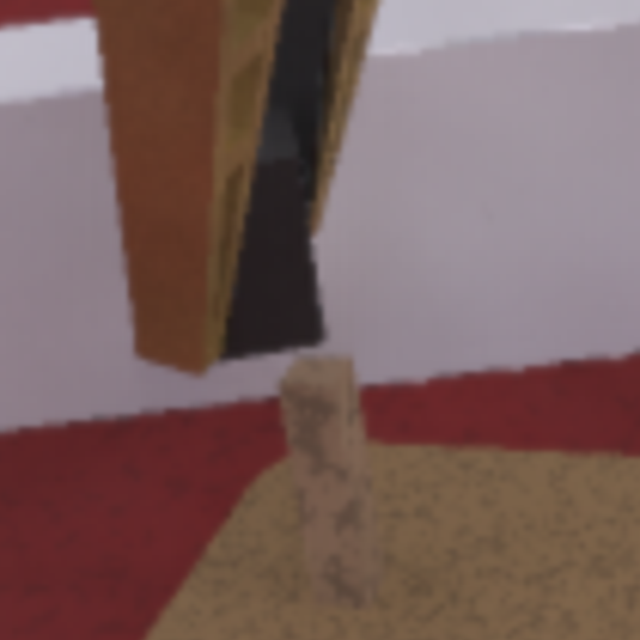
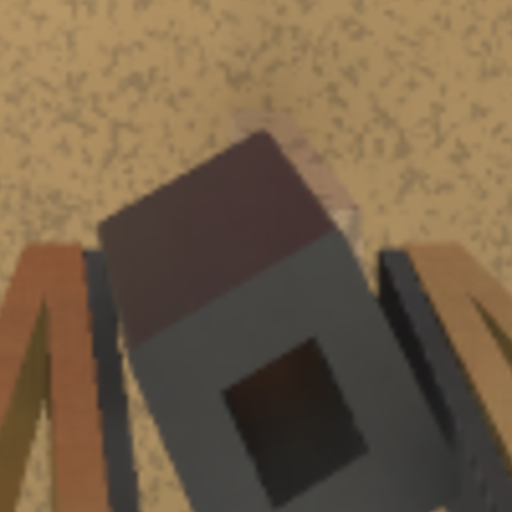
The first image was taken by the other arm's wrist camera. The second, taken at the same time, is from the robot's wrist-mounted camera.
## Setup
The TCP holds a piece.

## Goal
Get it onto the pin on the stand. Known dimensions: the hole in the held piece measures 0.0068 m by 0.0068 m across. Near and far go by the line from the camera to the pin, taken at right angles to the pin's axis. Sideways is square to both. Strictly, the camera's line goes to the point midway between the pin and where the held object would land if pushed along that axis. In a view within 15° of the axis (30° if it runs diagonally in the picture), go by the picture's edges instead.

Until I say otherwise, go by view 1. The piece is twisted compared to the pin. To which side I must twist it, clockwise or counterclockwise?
Clockwise
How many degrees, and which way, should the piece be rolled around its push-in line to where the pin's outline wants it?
26° clockwise.
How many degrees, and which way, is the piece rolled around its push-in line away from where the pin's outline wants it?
26° counterclockwise.
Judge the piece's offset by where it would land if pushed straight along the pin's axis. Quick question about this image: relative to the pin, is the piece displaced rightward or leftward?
It's displaced leftward.
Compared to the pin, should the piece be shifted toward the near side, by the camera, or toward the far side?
Toward the far side, 8.2 mm.
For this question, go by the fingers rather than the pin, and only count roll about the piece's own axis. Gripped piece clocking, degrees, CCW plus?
+26°
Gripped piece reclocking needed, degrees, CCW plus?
-26°
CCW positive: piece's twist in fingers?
+26°
